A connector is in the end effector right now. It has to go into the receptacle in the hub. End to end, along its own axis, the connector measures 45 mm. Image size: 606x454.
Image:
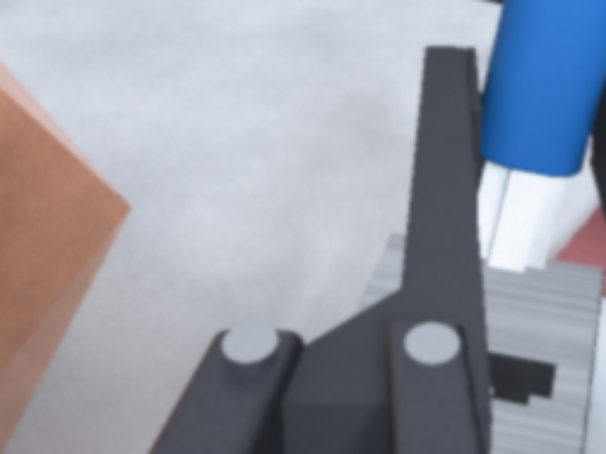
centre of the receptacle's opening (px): [515, 373]
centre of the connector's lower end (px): [501, 252]
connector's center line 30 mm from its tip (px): [549, 57]
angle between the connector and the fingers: 102°
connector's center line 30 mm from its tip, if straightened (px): [510, 70]

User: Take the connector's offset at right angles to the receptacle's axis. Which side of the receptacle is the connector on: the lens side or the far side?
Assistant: the lens side

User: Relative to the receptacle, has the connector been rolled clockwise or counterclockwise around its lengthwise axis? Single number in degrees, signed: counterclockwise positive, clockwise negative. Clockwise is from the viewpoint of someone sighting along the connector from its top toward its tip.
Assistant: 14

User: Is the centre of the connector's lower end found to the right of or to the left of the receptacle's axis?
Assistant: left

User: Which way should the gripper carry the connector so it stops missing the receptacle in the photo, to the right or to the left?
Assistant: It should carry it to the right.

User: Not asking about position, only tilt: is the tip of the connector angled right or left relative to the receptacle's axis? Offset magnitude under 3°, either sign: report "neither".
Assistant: left

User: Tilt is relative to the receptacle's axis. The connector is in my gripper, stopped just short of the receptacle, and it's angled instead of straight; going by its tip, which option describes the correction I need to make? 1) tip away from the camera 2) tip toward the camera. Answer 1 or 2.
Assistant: 1
